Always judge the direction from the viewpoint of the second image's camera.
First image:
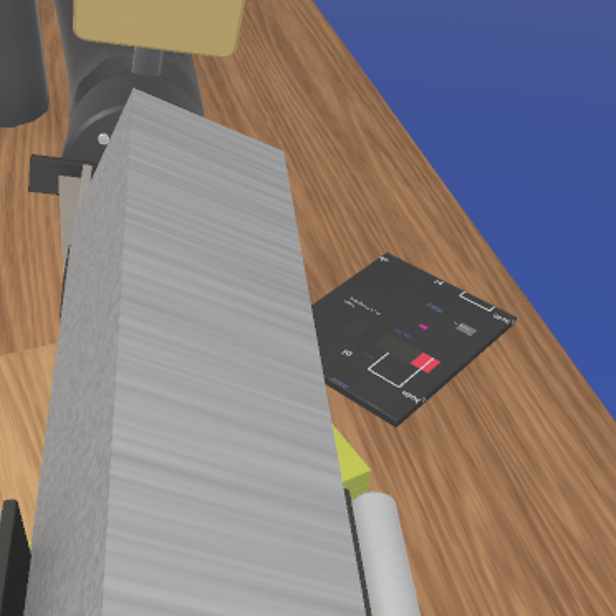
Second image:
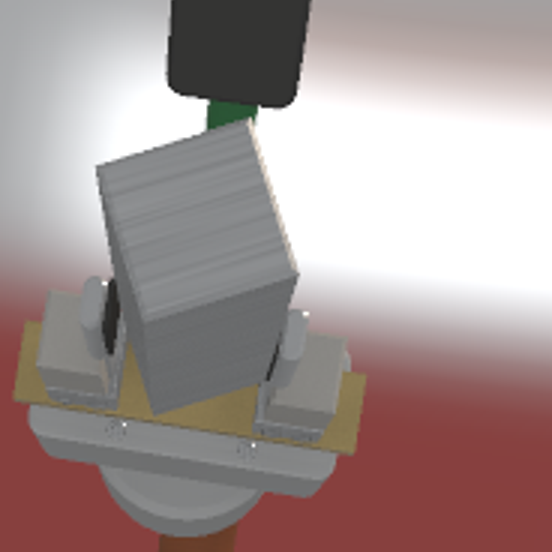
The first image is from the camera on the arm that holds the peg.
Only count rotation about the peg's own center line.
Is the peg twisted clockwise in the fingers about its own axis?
no
